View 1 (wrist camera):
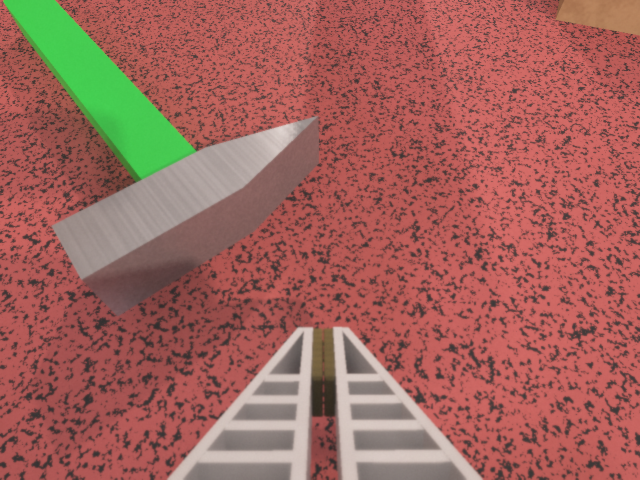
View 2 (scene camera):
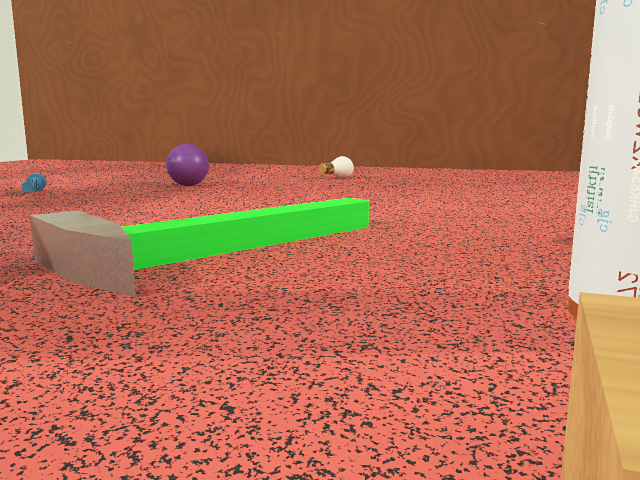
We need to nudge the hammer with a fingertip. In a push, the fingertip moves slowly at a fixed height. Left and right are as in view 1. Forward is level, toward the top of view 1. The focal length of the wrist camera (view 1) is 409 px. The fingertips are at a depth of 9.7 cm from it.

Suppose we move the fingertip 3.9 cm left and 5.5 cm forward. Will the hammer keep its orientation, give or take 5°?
No.

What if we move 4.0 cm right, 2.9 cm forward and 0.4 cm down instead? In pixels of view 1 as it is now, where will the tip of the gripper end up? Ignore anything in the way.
[464, 250]

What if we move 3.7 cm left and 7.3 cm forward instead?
[213, 136]
